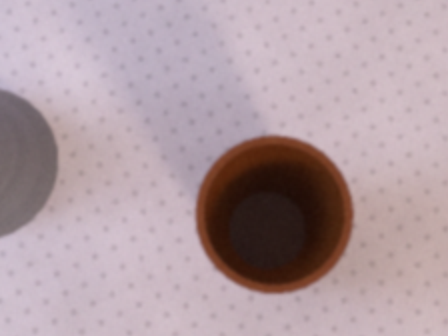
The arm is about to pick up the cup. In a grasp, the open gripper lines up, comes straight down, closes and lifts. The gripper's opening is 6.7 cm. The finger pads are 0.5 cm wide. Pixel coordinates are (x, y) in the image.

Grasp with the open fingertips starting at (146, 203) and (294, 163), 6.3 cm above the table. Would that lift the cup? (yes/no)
no
